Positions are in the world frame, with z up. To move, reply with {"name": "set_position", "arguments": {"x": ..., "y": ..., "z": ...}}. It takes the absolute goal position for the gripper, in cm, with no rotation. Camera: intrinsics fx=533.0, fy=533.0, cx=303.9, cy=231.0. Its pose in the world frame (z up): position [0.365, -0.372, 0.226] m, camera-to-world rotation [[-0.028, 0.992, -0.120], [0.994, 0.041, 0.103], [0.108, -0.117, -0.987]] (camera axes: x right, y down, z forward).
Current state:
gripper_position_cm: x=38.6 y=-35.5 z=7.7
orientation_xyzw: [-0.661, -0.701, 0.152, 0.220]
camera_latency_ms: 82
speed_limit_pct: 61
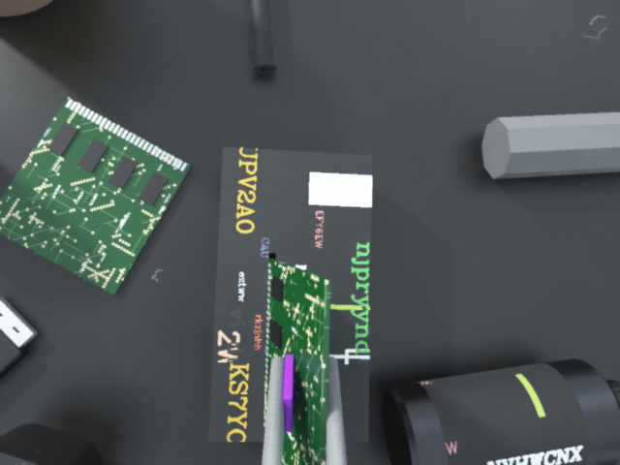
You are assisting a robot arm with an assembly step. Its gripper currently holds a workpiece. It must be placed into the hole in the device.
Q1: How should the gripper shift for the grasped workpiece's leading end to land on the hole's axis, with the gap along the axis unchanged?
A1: {"name": "set_position", "arguments": {"x": 38.4, "y": -35.4, "z": 7.7}}
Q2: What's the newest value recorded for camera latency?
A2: 82 ms
